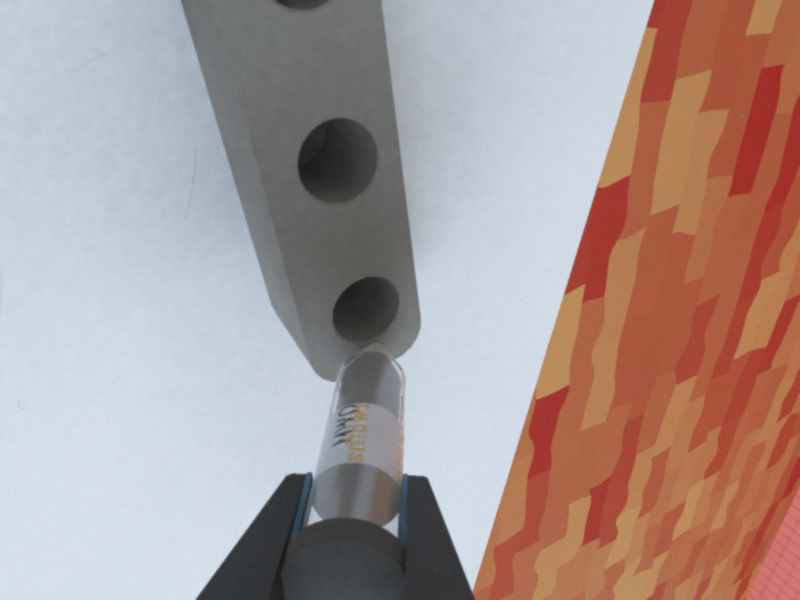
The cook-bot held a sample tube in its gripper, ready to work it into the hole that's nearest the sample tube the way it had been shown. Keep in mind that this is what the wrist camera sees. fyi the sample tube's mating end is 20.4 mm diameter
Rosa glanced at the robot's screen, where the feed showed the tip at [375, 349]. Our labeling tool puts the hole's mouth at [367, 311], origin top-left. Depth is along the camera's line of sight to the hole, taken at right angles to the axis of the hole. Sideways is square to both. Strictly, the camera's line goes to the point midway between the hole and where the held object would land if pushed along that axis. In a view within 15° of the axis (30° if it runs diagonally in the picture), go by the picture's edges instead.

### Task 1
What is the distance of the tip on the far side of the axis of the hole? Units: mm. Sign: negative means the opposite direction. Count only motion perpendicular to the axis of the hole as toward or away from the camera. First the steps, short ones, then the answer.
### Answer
Tip at [375, 349], hole at [367, 311]
Gap along the axis ≈ 2.7 mm
Pushed straight in, it lands at [372, 345]
Its miss has a component of 28.7 px away from the camera
Scale that way ≈ 2.37 px/mm
Offset = 28.7 / 2.37 = 12.1 mm
Final answer: 12.1
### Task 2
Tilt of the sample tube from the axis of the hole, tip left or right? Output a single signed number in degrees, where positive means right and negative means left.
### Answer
22
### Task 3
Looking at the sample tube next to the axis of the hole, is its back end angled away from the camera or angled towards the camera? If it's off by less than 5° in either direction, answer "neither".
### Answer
towards
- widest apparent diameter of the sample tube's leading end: 16 px
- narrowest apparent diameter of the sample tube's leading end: 13 px
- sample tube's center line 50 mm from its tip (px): [362, 452]
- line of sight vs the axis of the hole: 39°
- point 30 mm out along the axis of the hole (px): [414, 361]
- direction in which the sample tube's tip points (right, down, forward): [0.03, -0.43, 0.90]
